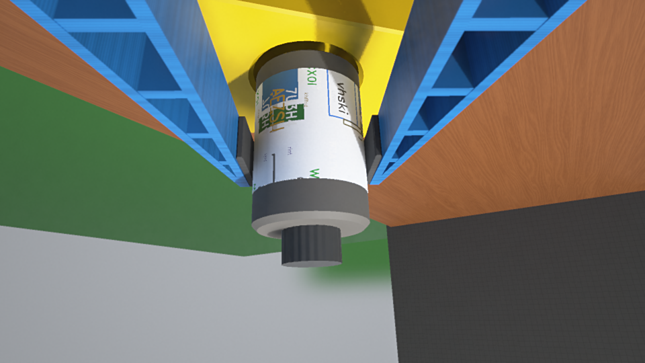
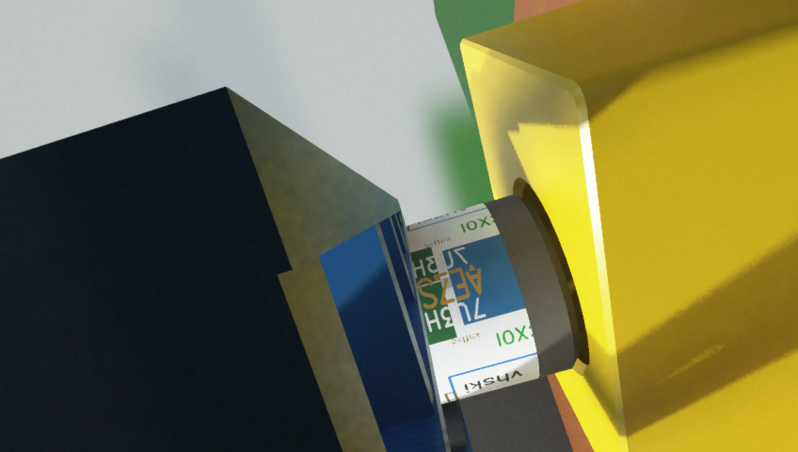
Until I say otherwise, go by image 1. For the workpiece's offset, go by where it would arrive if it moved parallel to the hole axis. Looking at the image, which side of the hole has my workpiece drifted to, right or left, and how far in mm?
Right, 0.6 mm

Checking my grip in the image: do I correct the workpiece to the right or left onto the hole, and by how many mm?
Left, 0.6 mm

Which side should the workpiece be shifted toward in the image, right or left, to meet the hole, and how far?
Left, 0.6 mm
